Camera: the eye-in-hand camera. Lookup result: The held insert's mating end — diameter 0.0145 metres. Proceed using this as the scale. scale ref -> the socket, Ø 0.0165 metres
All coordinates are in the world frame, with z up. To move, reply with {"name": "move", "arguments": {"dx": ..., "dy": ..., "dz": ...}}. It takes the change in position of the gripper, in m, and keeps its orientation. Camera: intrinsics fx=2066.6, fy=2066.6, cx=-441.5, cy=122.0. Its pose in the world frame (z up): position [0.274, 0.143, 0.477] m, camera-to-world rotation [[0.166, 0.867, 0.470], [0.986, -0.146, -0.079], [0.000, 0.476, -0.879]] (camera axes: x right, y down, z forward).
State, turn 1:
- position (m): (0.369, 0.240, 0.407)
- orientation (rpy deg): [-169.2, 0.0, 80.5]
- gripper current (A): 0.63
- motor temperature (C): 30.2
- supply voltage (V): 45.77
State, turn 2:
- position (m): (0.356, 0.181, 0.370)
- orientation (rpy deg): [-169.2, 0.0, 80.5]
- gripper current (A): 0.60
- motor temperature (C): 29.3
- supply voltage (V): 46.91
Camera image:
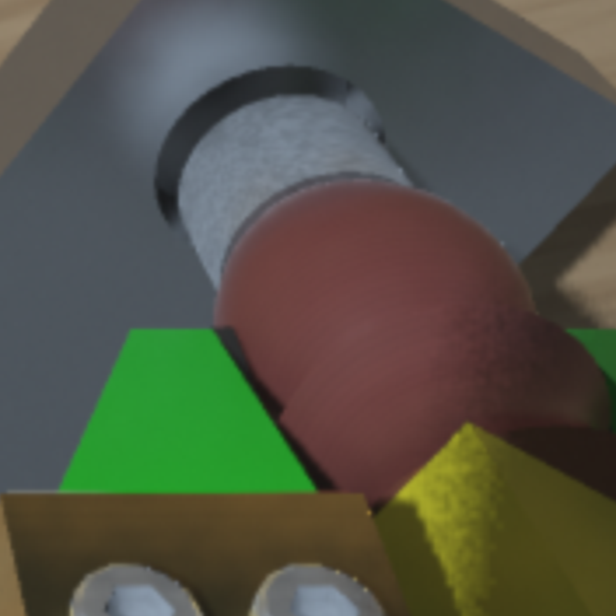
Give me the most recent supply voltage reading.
46.91 V
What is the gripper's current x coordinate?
0.356
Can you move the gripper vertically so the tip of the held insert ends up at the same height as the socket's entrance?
{"name": "move", "arguments": {"dx": 0.000, "dy": 0.000, "dz": -0.002}}
